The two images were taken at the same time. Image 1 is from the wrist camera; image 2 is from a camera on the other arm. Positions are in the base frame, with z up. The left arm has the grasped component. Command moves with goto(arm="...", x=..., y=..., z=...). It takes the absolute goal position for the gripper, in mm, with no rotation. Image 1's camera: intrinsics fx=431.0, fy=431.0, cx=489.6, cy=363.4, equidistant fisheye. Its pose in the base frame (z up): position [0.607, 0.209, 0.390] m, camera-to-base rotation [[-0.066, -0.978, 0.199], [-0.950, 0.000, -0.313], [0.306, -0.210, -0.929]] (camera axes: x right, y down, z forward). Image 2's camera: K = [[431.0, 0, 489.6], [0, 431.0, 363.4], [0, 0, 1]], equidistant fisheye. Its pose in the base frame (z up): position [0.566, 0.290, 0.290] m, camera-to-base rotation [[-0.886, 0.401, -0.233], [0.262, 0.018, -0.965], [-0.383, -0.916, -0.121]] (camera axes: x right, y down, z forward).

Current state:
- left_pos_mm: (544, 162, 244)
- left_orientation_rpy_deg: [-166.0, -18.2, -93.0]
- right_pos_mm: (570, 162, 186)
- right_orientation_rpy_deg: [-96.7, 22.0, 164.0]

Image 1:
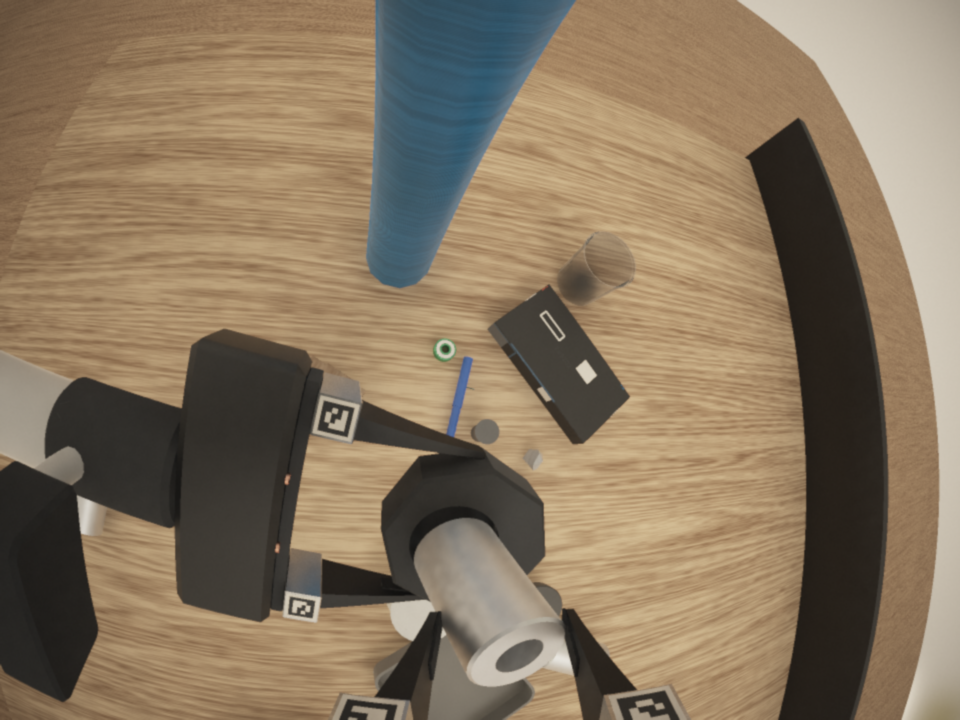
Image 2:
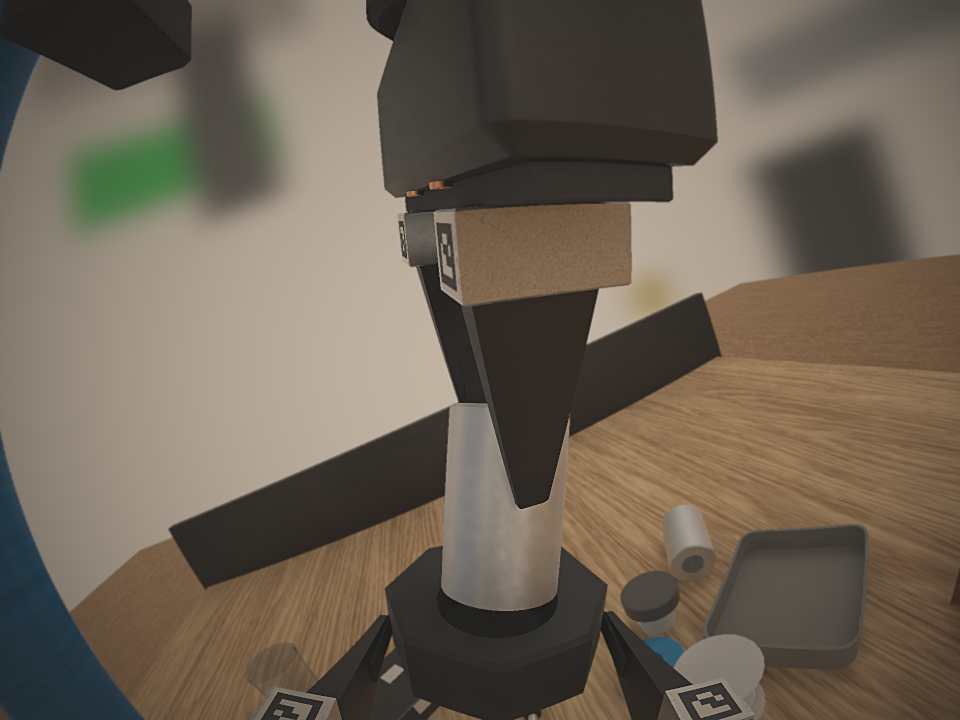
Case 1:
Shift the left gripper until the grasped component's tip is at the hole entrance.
goto(arm="left", x=546, y=161, z=240)
